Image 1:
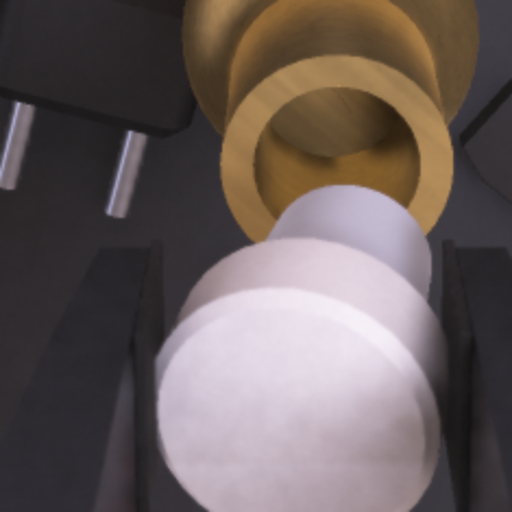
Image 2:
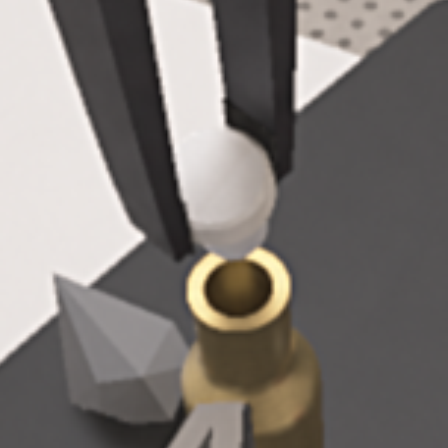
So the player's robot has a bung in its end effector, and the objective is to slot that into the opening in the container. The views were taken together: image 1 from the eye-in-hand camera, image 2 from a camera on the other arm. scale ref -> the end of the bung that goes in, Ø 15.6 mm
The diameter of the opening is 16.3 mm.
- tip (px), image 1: [350, 258]
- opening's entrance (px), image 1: [337, 166]
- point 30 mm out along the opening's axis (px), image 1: [343, 301]
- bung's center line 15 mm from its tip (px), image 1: [316, 353]
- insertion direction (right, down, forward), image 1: [0.00, -0.22, 0.98]
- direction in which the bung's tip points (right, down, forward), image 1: [0.20, -0.31, 0.93]
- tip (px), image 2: [233, 229]
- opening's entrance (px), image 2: [238, 287]
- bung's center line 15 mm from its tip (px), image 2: [221, 198]
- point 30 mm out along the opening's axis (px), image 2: [227, 206]
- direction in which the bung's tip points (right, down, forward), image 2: [0.11, 0.35, 0.93]
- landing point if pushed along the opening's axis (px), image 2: [241, 285]
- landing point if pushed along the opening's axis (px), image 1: [344, 167]

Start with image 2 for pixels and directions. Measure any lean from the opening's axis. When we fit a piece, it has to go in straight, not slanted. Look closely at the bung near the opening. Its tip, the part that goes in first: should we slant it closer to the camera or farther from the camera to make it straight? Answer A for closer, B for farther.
A

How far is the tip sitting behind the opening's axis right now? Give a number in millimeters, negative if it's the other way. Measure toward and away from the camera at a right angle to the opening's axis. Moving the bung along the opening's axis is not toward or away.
0

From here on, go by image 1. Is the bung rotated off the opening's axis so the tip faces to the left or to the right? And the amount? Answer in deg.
right, 12°

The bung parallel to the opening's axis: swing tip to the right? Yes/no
no
